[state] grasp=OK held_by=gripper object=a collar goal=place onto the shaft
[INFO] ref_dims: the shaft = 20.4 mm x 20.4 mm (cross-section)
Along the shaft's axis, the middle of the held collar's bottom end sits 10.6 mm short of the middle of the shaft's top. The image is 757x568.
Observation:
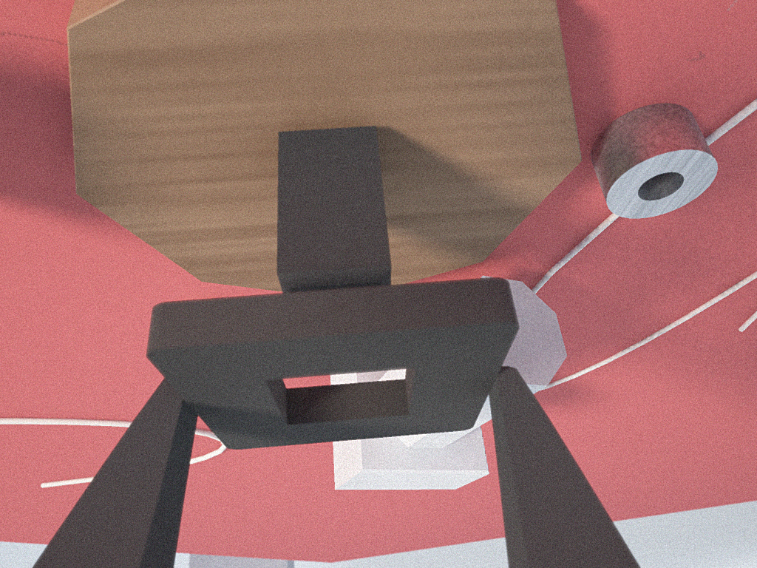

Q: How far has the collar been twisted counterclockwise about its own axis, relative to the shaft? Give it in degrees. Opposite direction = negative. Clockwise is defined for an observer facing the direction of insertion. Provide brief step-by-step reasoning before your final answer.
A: Across its leading end, its midline runs from x=197, y=371 to x=484, y=348
Matched to the shaft, that would run from x=197, y=371 to x=484, y=348
So it's rolled about 0°
So: 0
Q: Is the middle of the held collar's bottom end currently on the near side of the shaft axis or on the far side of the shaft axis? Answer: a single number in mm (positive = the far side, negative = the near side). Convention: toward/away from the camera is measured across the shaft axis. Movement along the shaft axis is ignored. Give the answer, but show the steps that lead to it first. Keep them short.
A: Leading end at x=342, y=360, shaft at x=338, y=306
Gap along the axis ≈ 10.6 mm
Pushed straight on, it lands at x=339, y=309
Its miss has a component of 3.2 px to the far side
Scale that way ≈ 2.47 px/mm
Offset = 3.2 / 2.47 = 1.3 mm
So: 1.3
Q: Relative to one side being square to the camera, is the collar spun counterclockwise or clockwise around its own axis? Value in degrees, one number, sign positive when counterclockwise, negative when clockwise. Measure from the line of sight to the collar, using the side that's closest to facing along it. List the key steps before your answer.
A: Across its leading end, its midline runs from x=197, y=371 to x=484, y=348
Square to the camera, that would run from x=196, y=369 to x=483, y=351
So it's rolled about 2° counterclockwise
So: 2
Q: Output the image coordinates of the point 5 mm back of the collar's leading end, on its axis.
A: x=343, y=385
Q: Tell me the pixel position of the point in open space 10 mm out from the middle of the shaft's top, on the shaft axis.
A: x=341, y=354
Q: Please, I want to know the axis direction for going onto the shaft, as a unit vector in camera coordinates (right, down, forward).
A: [-0.08, -0.86, 0.51]
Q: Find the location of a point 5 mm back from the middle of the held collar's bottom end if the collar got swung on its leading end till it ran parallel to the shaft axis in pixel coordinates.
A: x=343, y=386
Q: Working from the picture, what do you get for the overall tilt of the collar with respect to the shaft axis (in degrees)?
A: 0°
